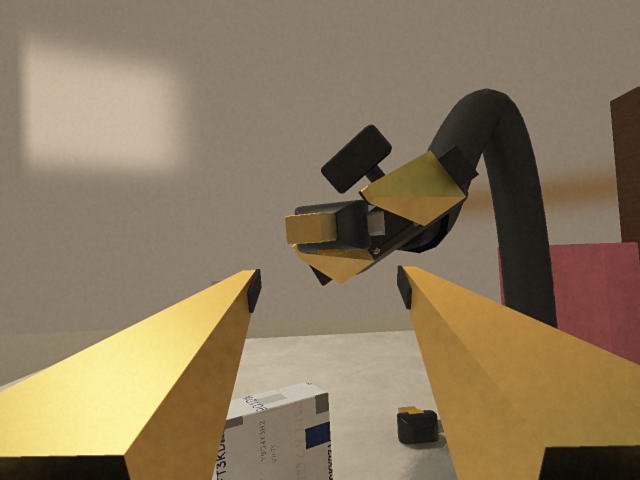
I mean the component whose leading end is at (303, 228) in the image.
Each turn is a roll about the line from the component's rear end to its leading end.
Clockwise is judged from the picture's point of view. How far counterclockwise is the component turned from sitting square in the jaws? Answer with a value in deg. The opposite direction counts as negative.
-31

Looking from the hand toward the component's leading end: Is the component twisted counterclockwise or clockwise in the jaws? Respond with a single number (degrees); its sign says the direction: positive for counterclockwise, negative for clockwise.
31

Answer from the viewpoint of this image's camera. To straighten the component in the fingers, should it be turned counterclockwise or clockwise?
Counterclockwise

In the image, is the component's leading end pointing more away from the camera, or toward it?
Toward
